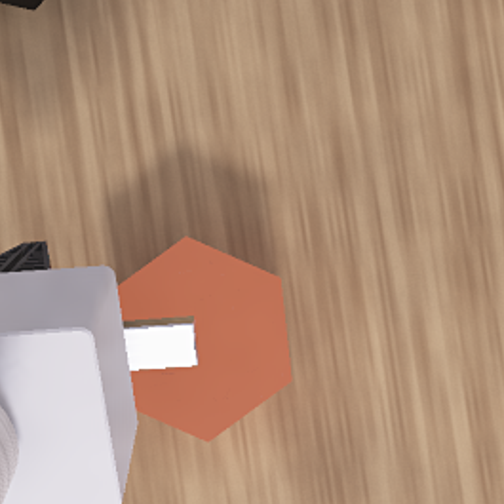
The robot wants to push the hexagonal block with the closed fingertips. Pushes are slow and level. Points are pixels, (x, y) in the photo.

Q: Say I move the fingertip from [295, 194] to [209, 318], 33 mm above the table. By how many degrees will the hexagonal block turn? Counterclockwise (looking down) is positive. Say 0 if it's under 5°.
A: 0
